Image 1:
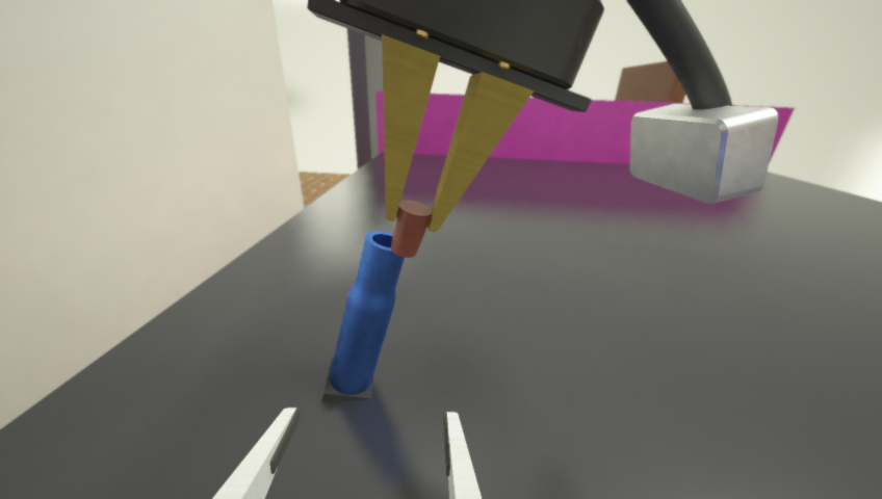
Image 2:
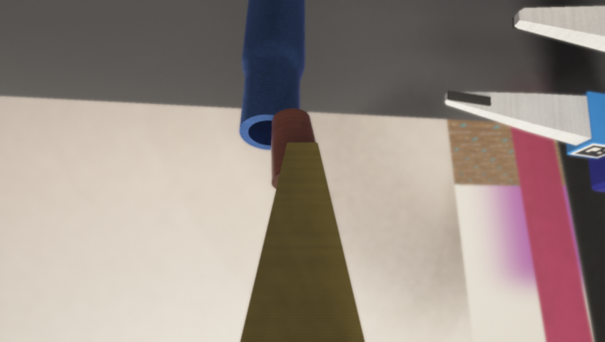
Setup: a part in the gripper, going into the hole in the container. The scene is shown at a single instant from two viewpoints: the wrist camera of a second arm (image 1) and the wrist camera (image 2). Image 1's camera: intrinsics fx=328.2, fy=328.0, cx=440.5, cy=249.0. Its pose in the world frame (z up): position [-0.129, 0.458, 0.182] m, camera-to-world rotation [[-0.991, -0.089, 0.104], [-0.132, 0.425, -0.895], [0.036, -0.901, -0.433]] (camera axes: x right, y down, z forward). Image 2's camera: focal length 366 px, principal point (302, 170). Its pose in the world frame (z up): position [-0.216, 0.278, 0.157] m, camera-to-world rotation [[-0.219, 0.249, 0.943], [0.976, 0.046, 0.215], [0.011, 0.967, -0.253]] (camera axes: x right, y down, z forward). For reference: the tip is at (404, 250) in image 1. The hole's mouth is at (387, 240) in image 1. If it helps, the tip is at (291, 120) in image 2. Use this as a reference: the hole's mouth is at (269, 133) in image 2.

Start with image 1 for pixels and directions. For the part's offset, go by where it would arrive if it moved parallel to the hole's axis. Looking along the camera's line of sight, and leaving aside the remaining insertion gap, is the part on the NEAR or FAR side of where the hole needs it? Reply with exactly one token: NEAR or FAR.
NEAR
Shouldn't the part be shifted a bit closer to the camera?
No
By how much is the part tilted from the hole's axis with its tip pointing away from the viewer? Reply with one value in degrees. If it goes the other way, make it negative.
5.5
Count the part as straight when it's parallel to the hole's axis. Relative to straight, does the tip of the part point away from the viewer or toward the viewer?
away
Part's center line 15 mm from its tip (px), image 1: (410, 226)
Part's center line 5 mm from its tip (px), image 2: (292, 131)
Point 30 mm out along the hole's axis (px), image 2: (265, 202)
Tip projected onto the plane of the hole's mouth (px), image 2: (291, 118)
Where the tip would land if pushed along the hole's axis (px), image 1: (403, 251)
